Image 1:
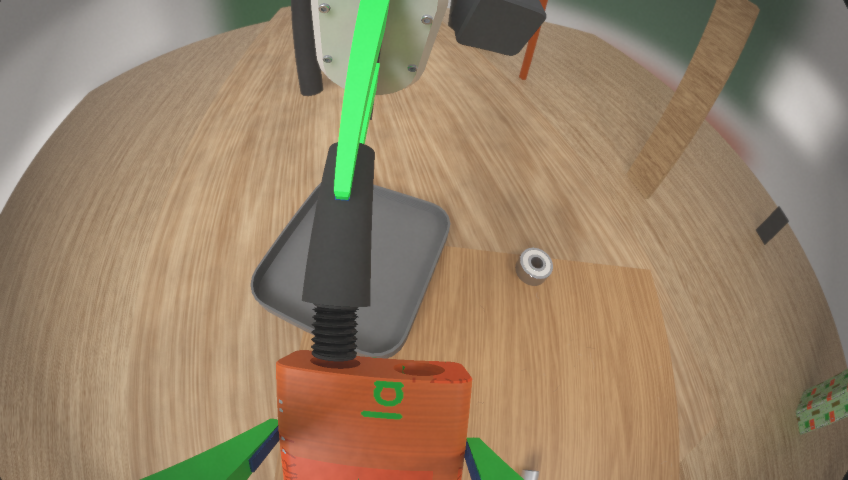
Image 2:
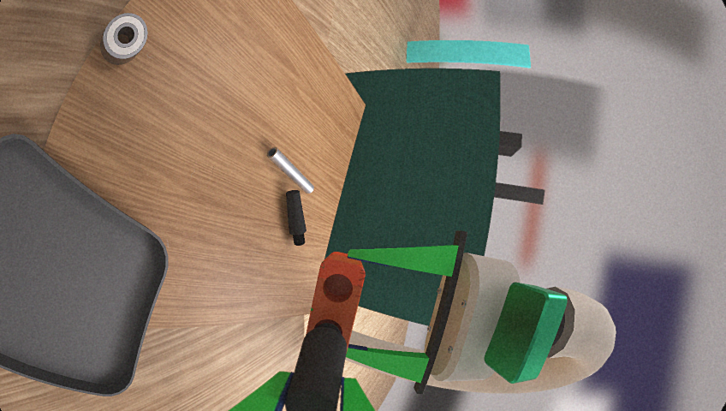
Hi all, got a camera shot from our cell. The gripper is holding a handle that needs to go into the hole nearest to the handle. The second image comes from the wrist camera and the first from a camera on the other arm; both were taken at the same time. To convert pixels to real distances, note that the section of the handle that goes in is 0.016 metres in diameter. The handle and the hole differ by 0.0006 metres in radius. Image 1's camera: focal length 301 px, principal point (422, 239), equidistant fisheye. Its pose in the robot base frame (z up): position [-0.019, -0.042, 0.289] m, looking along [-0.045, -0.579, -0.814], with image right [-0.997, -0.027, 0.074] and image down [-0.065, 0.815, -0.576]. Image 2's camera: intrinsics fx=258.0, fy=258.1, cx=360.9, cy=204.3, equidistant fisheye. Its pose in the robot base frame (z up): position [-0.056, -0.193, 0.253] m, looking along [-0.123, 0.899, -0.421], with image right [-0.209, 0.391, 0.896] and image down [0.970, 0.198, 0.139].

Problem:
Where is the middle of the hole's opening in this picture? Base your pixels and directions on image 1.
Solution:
(335, 361)
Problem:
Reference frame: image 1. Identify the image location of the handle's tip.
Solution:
(333, 355)
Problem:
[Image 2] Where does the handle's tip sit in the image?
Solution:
(327, 334)
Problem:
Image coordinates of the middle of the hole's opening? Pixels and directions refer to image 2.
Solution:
(327, 332)
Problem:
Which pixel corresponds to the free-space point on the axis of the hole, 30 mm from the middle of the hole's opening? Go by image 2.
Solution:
(322, 354)
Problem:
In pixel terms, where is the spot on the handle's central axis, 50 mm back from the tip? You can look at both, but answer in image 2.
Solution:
(317, 377)
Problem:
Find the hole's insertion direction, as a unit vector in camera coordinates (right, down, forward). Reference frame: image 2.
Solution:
[-0.04, 0.12, 0.99]
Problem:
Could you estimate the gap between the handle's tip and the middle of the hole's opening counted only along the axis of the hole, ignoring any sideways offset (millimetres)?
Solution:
2.0 mm
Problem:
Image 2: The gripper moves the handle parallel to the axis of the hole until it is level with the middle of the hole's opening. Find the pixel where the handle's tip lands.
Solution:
(327, 333)
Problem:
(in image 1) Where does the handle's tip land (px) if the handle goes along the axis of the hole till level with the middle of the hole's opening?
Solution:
(333, 361)
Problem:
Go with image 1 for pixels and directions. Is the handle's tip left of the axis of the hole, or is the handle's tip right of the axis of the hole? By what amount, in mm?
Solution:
Left, 0.5 mm
